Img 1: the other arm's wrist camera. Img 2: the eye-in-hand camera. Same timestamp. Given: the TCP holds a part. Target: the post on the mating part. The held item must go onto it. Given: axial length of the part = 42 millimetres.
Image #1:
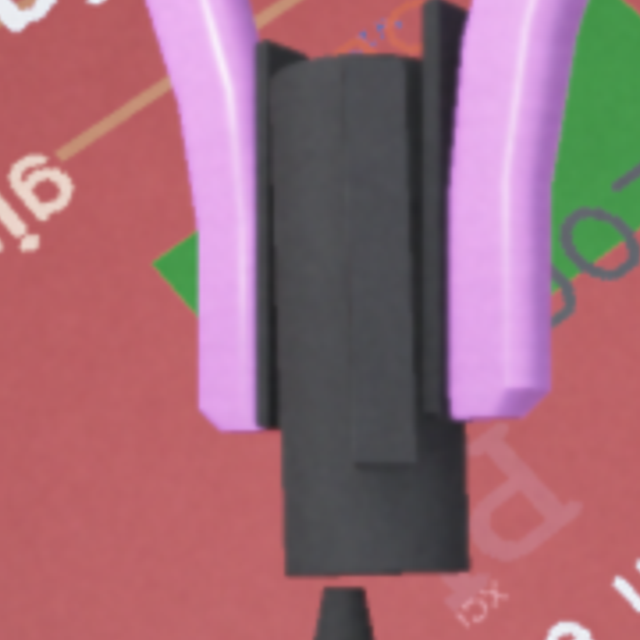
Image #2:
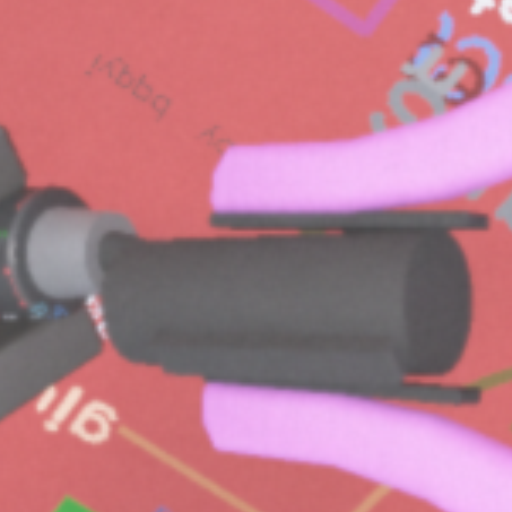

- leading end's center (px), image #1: (377, 575)
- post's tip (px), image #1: (344, 587)
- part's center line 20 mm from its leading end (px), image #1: (370, 339)
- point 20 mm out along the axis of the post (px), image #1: (343, 360)
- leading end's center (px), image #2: (141, 302)
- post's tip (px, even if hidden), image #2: (151, 254)
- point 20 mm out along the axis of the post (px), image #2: (279, 256)
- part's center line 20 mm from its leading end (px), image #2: (271, 302)
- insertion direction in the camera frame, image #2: [-0.79, -0.04, 0.62]
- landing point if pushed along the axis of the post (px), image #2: (133, 302)
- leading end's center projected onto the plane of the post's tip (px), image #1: (377, 589)
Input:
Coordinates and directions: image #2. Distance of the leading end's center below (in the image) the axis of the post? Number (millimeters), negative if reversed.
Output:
6.1
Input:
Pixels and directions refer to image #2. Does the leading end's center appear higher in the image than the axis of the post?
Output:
no
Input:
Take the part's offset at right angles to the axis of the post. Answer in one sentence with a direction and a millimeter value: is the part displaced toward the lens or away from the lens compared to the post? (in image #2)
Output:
It is displaced 3.1 mm toward the lens.
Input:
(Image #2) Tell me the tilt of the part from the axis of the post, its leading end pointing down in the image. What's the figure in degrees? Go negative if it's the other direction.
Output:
2.1
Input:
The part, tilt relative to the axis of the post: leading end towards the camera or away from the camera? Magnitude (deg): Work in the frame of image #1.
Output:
1.4° towards
